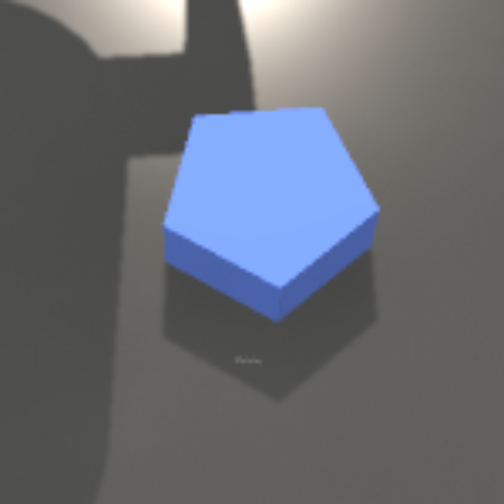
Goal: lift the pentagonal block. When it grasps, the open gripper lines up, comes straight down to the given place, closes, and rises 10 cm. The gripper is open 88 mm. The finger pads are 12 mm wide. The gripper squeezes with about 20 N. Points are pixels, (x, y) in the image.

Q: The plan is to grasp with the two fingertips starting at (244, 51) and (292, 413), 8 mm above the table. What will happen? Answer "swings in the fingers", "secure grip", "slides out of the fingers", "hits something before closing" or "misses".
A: secure grip
